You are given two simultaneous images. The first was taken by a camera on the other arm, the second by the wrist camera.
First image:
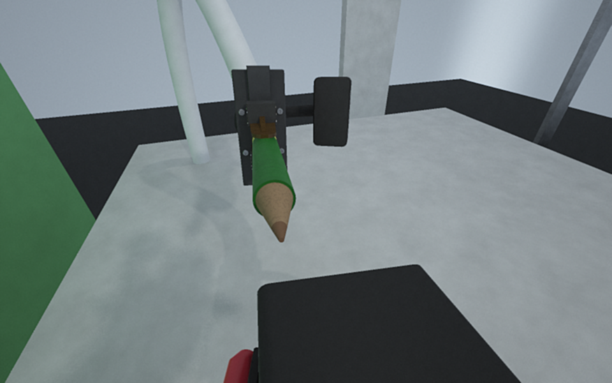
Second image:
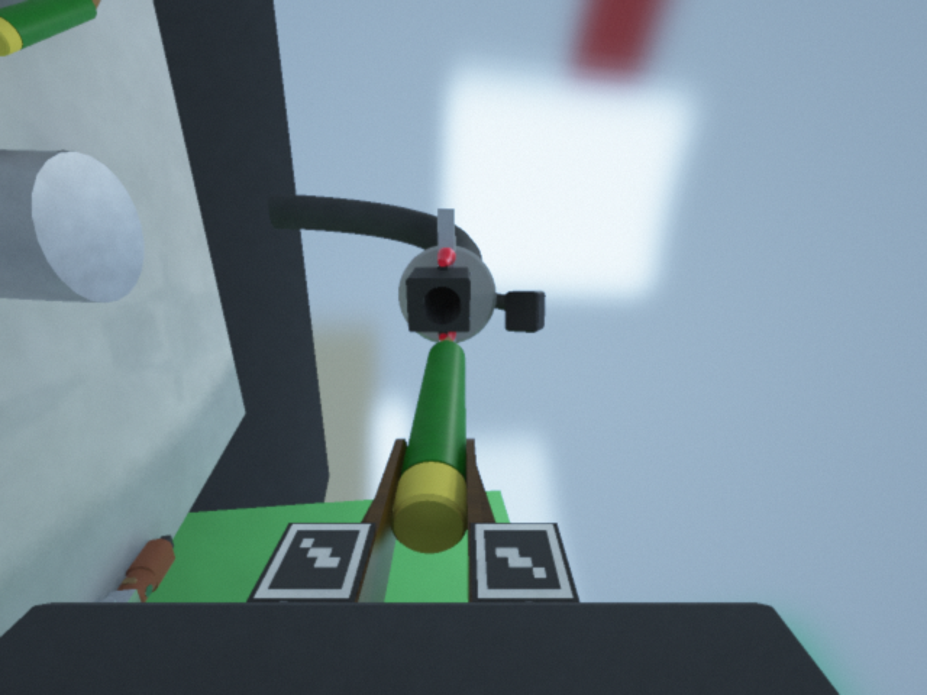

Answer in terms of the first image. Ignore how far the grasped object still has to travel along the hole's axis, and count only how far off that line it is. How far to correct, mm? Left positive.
-9 mm

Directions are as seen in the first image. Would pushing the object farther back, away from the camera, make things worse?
No

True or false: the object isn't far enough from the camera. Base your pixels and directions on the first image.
True
